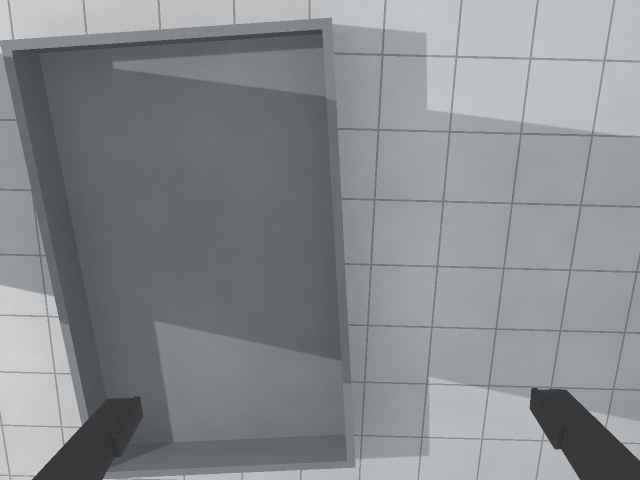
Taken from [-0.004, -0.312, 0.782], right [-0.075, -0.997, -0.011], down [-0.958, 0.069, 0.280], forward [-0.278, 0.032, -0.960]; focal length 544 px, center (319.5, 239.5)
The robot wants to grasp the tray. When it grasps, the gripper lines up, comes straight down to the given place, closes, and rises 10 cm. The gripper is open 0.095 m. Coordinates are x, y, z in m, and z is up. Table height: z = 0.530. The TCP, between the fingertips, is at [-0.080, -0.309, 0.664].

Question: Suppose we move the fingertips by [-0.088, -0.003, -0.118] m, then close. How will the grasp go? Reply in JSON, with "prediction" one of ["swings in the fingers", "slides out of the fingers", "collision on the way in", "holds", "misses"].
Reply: {"prediction": "holds"}

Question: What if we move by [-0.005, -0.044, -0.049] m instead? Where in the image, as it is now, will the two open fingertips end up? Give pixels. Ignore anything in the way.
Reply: [321, 326] and [610, 320]

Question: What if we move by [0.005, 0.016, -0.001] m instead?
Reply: [76, 389] and [463, 381]

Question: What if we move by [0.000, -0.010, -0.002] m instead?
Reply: [185, 399] and [570, 392]
